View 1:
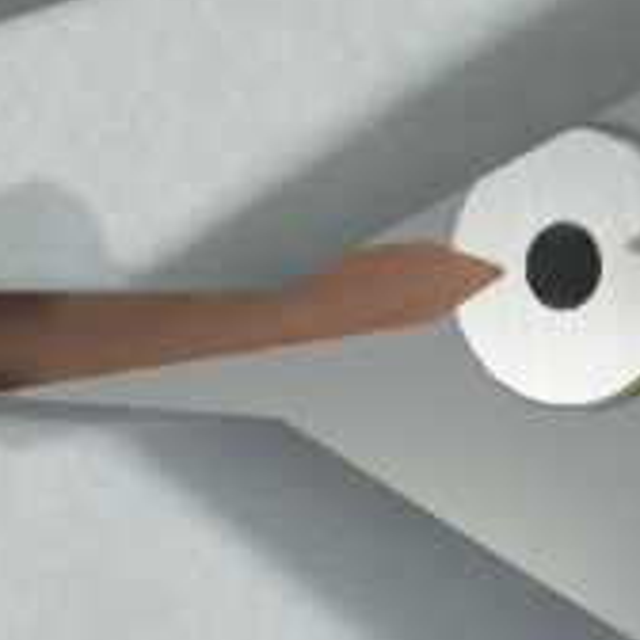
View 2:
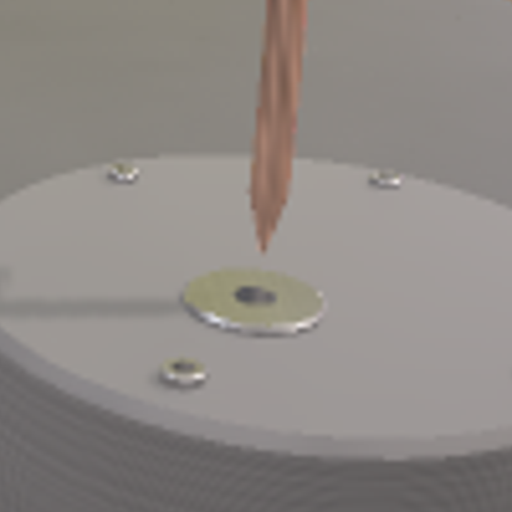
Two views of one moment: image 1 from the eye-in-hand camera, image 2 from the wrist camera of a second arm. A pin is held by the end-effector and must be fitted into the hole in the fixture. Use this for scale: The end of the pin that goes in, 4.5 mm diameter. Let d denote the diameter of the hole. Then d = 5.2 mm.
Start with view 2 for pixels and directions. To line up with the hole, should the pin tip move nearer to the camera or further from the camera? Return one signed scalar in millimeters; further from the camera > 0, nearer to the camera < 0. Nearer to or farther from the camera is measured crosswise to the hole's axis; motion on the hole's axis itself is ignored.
-0.4
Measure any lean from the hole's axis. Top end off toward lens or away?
away
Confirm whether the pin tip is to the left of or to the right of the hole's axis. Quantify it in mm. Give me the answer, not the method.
right, 0.3 mm
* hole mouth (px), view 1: [562, 266]
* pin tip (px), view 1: [500, 271]
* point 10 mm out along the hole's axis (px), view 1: [453, 261]
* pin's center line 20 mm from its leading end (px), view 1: [250, 306]
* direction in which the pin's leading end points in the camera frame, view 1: [0.78, -0.09, 0.62]
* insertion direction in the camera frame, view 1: [0.77, 0.02, 0.63]
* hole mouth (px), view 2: [255, 296]
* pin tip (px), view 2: [262, 251]
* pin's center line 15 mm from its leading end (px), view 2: [276, 121]
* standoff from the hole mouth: 5.4 mm
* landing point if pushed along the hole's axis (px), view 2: [257, 294]
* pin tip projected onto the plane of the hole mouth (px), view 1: [558, 273]
